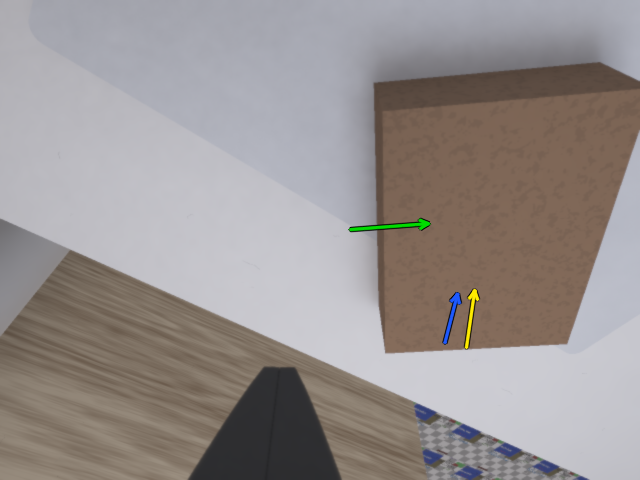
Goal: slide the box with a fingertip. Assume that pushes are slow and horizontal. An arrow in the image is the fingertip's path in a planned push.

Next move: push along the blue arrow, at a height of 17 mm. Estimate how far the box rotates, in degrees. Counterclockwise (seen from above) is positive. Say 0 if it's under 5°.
0
